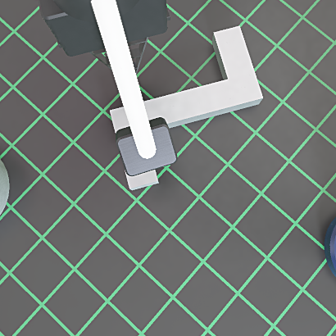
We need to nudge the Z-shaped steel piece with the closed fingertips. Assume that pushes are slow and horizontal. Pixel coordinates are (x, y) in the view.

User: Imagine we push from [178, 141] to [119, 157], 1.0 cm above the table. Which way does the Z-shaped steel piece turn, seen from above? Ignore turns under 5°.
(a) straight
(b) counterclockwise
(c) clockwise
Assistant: c
